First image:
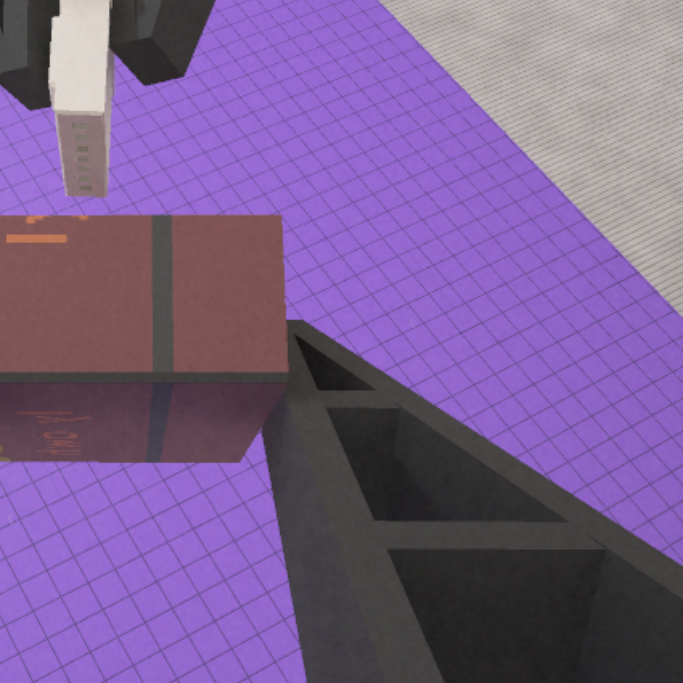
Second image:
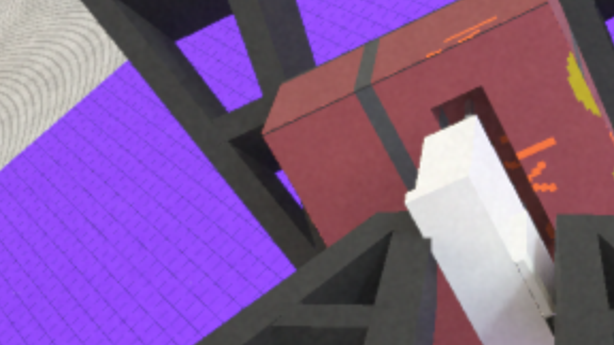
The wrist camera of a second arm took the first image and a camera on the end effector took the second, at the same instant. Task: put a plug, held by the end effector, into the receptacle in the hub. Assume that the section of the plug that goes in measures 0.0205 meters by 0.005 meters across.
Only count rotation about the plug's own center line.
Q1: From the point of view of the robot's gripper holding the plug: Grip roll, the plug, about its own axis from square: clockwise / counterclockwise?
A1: Counterclockwise

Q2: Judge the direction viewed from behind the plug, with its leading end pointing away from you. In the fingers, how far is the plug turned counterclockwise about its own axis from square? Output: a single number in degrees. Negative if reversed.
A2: 26

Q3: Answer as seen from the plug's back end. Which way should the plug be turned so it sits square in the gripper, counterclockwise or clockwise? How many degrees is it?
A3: Clockwise, 26°
